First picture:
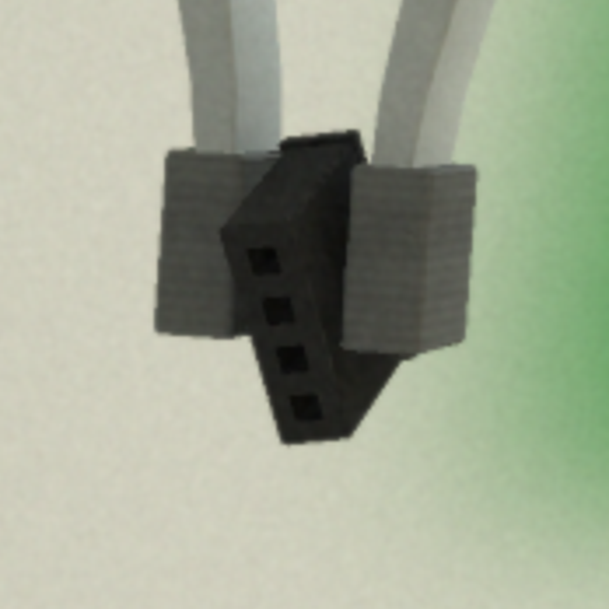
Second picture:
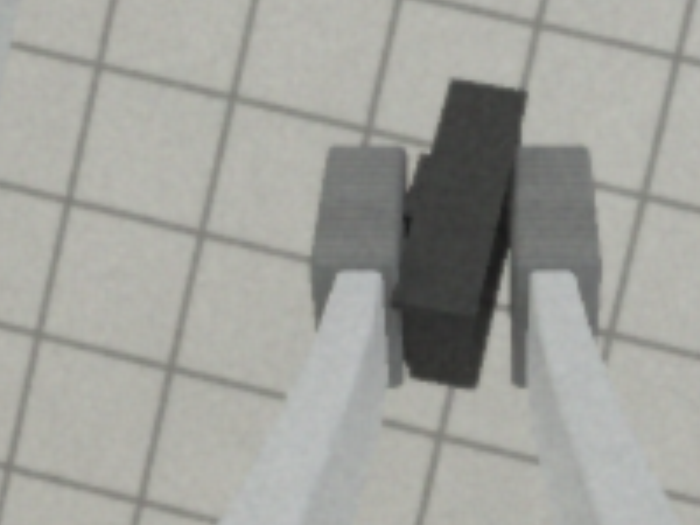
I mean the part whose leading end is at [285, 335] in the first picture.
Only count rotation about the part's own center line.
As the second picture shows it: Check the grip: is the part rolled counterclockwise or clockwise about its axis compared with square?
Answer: clockwise
